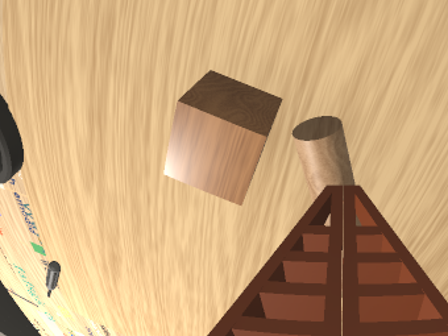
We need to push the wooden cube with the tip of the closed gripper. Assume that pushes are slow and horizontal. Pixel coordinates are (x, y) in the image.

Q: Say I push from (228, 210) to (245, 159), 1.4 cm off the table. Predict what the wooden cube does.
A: It slides, and turns counterclockwise by about 20° (seen from above).
